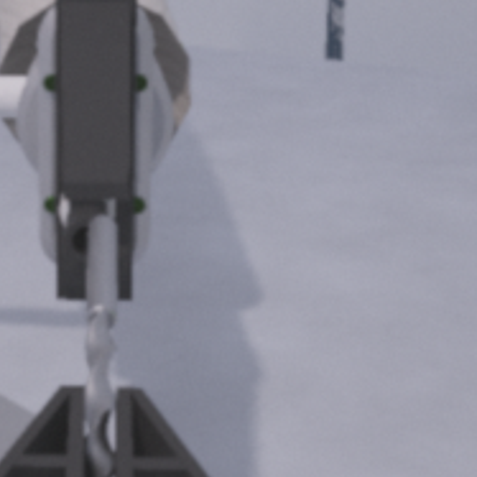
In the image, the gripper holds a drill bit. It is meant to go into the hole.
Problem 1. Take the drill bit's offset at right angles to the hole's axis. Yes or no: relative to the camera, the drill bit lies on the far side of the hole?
No
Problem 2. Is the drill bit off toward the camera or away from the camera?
toward the camera
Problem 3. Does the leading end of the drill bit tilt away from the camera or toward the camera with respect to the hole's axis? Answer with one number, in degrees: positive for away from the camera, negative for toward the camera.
-12
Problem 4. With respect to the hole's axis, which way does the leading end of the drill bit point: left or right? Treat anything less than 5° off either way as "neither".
neither
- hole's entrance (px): [86, 240]
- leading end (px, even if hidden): [102, 226]
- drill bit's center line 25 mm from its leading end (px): [101, 297]
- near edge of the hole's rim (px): [86, 226]
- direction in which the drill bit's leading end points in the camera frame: [0.05, -0.45, 0.89]
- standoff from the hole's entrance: 1 mm
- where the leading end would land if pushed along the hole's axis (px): [102, 225]
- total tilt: 12°
